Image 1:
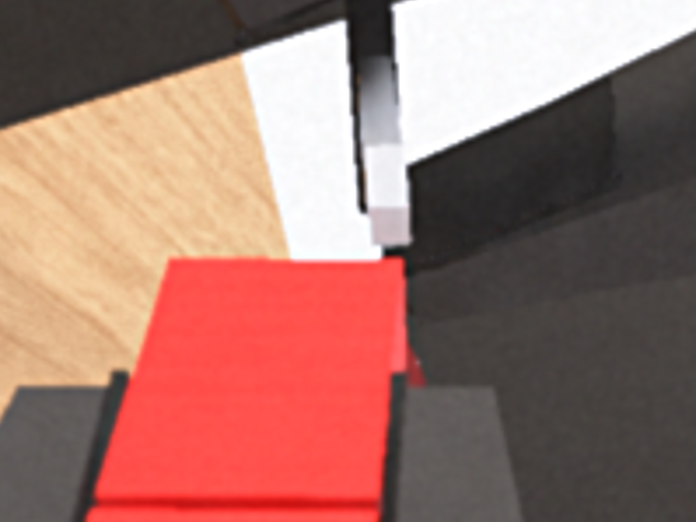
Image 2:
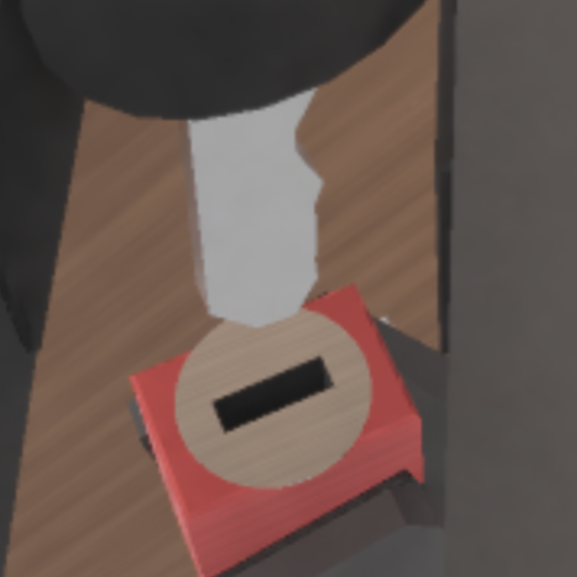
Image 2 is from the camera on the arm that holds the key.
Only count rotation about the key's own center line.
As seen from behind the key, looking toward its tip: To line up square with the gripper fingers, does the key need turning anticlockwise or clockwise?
Clockwise
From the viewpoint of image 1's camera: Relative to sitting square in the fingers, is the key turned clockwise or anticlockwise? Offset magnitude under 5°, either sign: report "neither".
Clockwise
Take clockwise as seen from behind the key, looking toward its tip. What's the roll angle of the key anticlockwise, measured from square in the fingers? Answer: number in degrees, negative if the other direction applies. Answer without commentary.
25
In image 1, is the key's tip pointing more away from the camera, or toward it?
Toward
